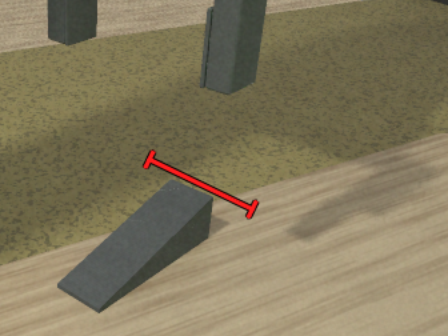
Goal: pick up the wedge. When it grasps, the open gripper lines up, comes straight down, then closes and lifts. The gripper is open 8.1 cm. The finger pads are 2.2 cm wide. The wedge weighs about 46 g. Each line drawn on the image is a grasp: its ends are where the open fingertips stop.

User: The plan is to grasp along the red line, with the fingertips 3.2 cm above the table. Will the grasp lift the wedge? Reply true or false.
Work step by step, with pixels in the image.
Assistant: Open fingertips: [149, 159] and [252, 209]
Way in: clear.
Between the pads: nothing. They close 0.2 cm short of it.
Answer: false
